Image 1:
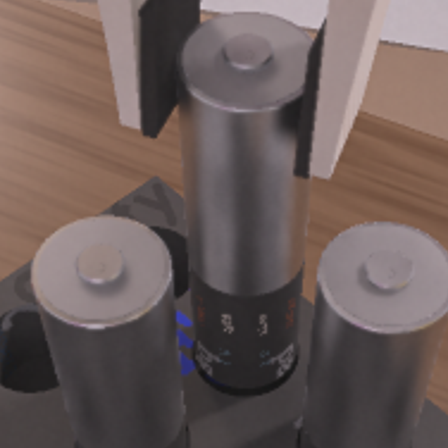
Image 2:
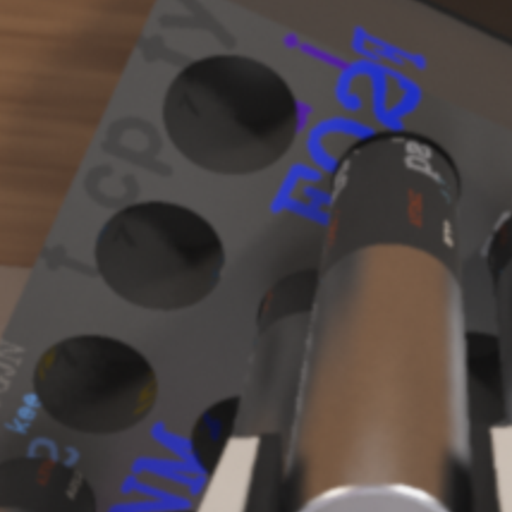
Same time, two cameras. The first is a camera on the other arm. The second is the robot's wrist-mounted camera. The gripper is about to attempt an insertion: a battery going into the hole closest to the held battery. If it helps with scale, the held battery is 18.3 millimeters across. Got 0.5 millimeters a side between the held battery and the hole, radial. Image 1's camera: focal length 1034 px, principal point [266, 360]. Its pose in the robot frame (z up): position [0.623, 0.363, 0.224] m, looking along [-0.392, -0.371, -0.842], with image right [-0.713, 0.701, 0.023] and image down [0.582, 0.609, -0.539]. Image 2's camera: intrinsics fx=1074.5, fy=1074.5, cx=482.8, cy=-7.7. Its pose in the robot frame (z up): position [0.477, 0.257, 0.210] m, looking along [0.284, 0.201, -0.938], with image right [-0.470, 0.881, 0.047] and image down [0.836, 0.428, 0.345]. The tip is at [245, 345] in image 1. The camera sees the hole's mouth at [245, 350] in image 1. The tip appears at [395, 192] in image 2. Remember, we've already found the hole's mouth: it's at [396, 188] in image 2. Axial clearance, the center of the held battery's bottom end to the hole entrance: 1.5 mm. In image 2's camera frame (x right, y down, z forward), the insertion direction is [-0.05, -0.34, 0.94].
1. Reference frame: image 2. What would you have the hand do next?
It's lined up and straight, so push it straight in.
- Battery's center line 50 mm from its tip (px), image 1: [247, 143]
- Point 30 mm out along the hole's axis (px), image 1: [246, 244]
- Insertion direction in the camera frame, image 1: [-0.02, 0.54, 0.84]
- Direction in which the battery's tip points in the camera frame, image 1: [-0.02, 0.54, 0.84]
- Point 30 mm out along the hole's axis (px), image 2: [388, 314]
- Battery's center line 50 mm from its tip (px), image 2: [380, 444]
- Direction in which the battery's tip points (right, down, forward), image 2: [-0.05, -0.35, 0.94]
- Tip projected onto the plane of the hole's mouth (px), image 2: [396, 187]
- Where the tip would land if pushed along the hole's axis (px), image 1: [245, 350]

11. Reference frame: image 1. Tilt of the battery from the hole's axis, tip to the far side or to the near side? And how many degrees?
0 deg
